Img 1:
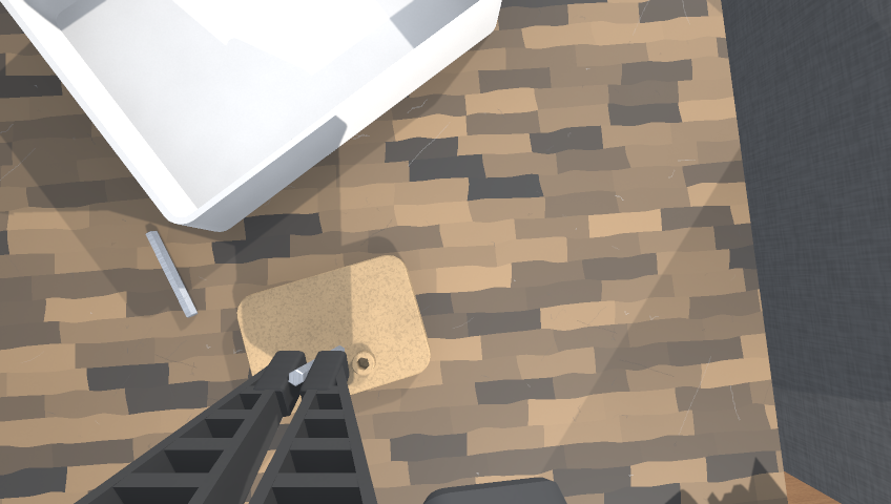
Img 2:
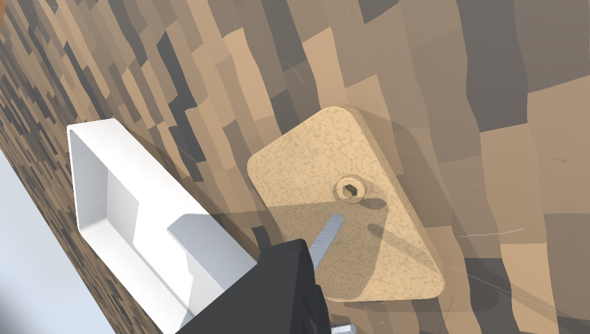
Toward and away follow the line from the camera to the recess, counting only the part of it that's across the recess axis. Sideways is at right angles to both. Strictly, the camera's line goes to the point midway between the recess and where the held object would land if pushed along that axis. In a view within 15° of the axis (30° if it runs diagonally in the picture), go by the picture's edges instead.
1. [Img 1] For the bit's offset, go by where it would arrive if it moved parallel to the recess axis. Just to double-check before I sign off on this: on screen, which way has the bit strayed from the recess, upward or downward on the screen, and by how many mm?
Upward, 5.4 mm

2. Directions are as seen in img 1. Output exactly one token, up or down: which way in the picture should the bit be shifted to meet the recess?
down

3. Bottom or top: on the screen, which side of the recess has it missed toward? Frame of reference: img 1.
top

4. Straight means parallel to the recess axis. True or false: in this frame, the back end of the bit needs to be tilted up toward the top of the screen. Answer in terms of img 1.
False

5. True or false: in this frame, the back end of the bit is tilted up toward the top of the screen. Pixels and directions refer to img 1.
True

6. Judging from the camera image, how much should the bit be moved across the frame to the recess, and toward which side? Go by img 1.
8.5 mm toward the right

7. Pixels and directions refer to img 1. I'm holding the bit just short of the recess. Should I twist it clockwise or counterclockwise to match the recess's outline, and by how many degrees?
Counterclockwise, 16.7 degrees.

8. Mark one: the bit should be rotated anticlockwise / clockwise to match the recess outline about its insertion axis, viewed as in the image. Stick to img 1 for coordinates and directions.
anticlockwise
